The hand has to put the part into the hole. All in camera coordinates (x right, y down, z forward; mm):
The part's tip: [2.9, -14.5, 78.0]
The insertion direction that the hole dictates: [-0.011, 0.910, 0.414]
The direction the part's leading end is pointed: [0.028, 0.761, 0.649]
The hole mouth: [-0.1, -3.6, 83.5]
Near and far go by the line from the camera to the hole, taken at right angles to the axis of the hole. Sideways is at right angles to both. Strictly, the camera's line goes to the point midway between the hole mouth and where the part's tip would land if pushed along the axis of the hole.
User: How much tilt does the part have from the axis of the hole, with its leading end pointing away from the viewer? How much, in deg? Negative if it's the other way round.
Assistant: 16
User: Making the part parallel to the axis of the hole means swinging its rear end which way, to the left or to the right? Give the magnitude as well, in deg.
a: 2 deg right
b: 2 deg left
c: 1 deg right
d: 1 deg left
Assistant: a
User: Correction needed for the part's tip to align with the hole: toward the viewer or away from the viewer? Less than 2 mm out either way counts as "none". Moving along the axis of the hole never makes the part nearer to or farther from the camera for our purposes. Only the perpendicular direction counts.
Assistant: none
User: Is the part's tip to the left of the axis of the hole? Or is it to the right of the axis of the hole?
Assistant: Right
